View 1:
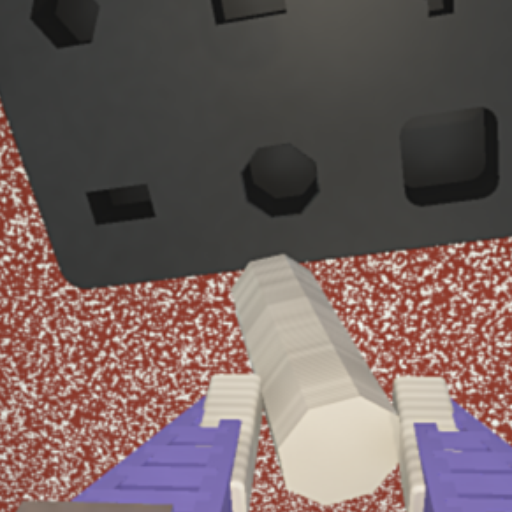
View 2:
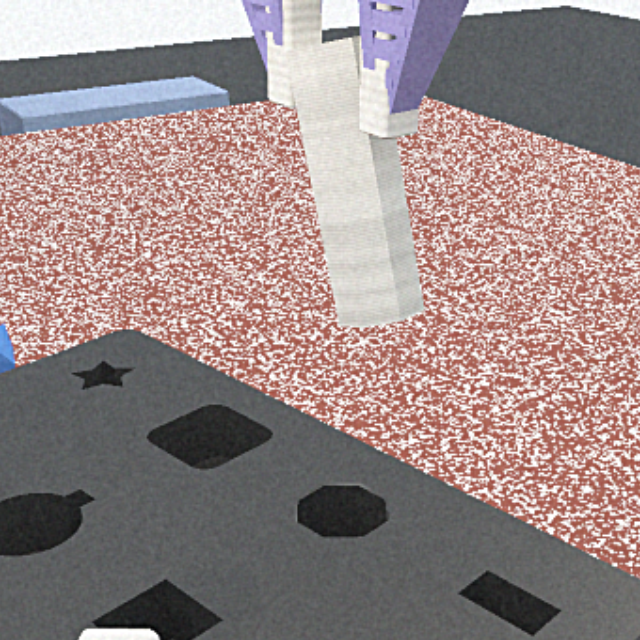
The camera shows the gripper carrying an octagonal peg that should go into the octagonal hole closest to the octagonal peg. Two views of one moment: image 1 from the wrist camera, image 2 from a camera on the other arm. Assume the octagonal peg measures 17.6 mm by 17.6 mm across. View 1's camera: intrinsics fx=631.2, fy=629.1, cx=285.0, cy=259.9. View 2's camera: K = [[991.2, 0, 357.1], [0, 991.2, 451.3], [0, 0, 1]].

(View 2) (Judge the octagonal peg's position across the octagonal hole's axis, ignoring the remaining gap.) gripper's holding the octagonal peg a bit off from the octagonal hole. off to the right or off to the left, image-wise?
to the right
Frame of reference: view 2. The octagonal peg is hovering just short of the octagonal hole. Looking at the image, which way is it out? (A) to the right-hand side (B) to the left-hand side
A
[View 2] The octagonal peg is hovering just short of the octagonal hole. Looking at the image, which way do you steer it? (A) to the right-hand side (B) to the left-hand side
B
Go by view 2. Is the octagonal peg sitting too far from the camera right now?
Yes
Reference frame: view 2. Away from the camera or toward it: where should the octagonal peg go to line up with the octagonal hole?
Toward it
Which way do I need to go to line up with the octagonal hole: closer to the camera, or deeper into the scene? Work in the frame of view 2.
Closer to the camera.
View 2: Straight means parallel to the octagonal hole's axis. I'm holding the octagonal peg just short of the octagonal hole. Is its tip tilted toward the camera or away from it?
Toward the camera.
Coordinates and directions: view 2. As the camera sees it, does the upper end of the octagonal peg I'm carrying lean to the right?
No
